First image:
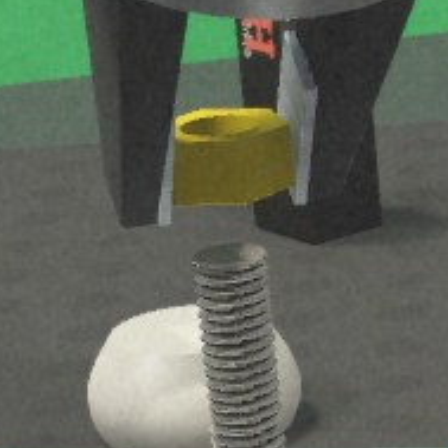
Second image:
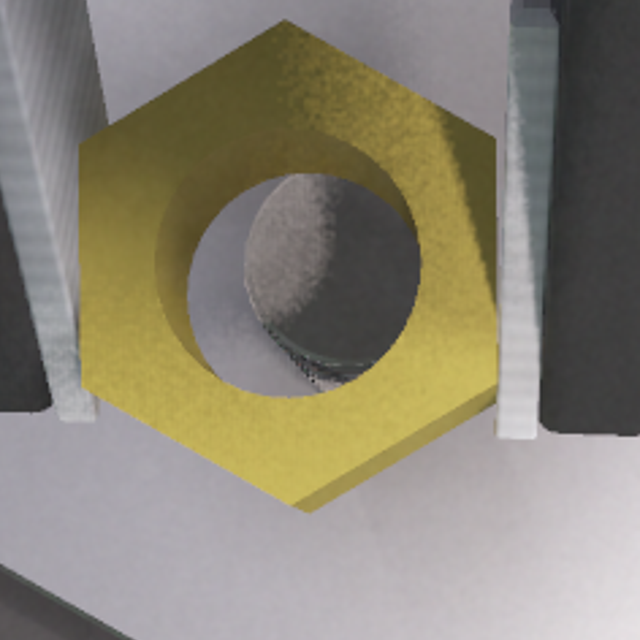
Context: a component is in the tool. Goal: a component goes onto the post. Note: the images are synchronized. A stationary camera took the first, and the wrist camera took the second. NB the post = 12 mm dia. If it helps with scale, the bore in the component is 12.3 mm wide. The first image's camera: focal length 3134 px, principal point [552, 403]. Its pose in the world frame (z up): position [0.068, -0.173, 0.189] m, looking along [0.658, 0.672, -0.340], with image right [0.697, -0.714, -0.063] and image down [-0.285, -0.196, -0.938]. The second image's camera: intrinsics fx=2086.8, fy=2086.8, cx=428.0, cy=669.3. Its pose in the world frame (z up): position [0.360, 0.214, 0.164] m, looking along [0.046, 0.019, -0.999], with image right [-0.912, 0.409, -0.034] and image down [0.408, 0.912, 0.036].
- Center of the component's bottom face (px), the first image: [225, 188]
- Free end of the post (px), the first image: [229, 253]
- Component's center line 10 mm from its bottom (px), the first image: [219, 126]
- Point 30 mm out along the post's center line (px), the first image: [209, 66]
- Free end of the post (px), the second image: [348, 260]
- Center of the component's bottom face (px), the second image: [307, 295]
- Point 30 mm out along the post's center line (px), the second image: [295, 143]
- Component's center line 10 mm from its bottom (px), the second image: [288, 264]
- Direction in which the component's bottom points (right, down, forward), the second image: [0.03, -0.04, 1.00]
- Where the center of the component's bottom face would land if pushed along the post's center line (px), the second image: [323, 319]
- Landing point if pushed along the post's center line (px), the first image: [231, 246]
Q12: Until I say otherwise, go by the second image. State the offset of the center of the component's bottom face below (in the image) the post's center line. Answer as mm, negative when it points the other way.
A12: 3.2
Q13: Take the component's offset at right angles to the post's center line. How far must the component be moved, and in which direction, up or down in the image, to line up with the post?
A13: 3.2 mm up
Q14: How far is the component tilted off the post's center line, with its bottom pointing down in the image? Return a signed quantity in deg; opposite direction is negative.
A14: 0
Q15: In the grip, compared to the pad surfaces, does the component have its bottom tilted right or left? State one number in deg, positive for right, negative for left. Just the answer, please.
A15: 0
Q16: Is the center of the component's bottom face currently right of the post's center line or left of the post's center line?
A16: Left
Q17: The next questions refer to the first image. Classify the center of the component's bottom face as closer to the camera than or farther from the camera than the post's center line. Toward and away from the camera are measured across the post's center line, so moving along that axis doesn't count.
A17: Farther
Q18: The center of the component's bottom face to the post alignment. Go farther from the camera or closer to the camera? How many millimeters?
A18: 3.5 mm closer
